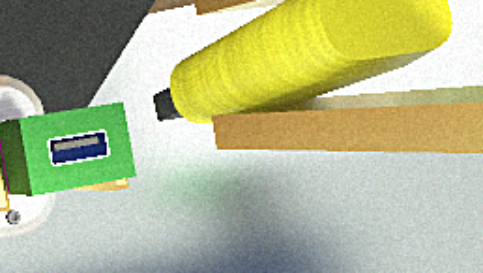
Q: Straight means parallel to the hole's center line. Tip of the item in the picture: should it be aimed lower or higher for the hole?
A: higher

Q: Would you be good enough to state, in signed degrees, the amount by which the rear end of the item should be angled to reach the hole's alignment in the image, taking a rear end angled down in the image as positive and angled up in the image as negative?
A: +7°

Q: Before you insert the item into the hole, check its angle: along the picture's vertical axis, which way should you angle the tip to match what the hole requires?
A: Up

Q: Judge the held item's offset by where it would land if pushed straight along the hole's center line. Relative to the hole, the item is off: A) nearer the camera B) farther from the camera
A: B

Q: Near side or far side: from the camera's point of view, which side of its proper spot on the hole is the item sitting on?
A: Far side

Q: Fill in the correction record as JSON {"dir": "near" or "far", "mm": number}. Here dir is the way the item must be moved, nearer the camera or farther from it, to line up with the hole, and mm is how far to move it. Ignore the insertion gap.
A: {"dir": "near", "mm": 6}

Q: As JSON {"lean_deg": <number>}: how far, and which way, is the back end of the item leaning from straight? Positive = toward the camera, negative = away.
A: {"lean_deg": 5}

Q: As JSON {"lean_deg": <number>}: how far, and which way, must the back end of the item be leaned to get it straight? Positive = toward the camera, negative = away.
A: {"lean_deg": -5}

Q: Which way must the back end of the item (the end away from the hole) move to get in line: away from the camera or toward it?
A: Away from the camera

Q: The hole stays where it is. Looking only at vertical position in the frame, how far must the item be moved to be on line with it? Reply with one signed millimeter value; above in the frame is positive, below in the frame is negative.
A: -5 mm

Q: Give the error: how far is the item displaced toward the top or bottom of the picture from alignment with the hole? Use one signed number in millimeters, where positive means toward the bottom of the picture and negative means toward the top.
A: -5 mm
